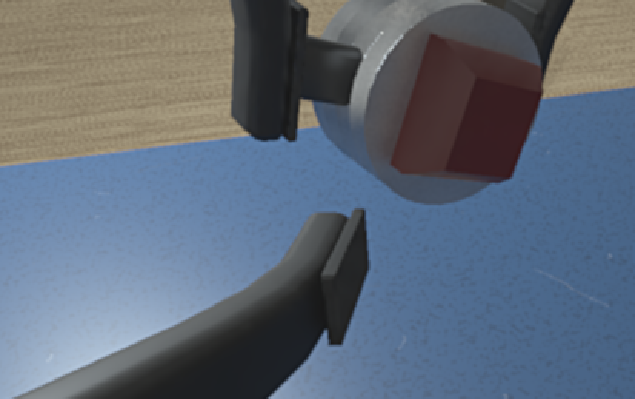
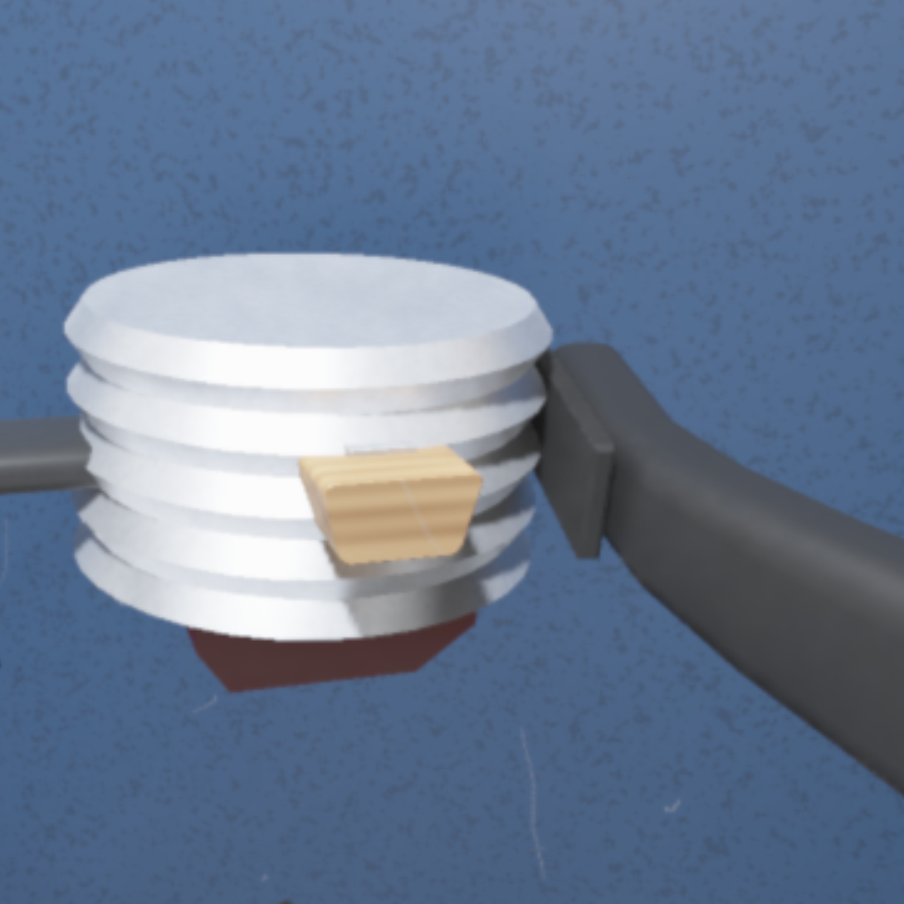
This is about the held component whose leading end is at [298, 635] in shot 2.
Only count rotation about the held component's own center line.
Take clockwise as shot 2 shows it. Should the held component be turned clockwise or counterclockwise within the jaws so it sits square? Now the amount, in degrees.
13 degrees clockwise

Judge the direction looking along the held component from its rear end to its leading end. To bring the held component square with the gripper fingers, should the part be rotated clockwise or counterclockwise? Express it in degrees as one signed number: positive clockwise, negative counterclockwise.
13

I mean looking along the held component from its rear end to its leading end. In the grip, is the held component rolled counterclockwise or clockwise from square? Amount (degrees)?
13 degrees counterclockwise

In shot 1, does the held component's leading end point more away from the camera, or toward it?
toward
